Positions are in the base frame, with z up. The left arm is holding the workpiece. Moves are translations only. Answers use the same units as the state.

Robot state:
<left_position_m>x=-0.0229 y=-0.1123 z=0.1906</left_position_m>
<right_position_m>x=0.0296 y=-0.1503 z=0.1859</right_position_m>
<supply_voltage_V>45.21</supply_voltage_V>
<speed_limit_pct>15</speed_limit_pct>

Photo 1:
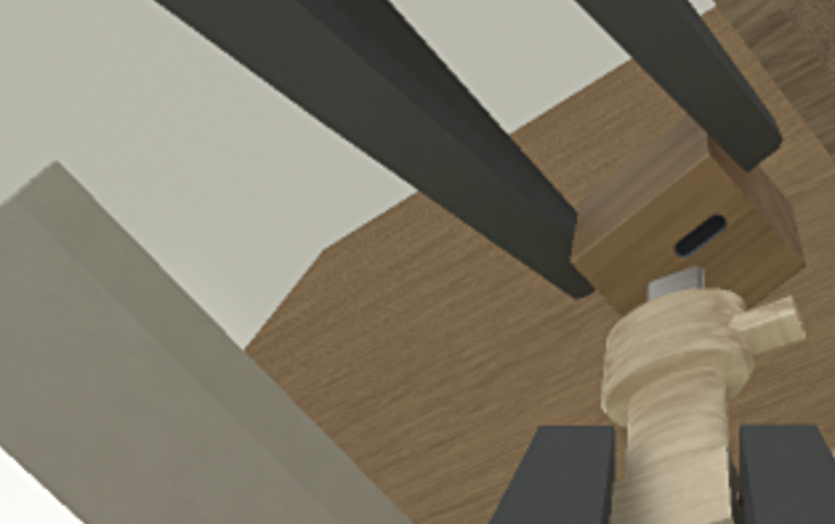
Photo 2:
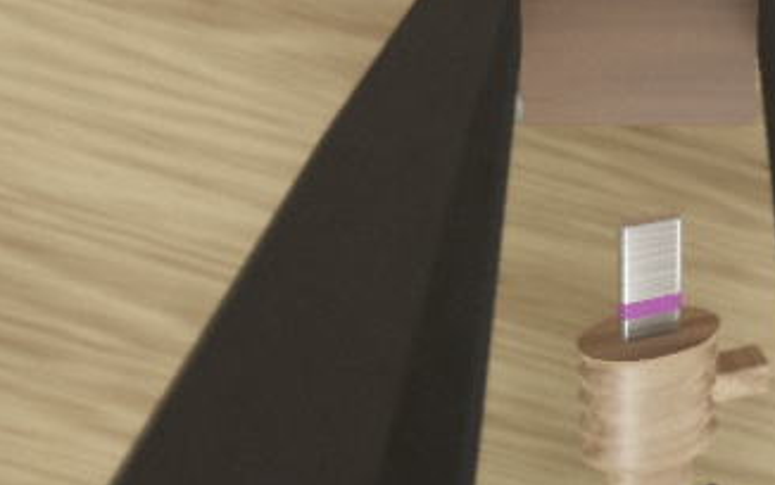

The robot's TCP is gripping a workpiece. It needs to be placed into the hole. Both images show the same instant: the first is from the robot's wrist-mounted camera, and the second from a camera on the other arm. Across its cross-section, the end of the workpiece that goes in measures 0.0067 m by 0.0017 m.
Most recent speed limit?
15%
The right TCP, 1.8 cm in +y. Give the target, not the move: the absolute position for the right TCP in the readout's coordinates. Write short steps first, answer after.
Now at x=0.0296 y=-0.1503 z=0.1859
Move by x=0.0000 y=0.0180 z=0.0000
x: 0.0296 + 0.0000 = 0.0296
y: -0.1503 + 0.0180 = -0.1323
z: 0.1859 + 0.0000 = 0.1859
So: x=0.0296 y=-0.1323 z=0.1859
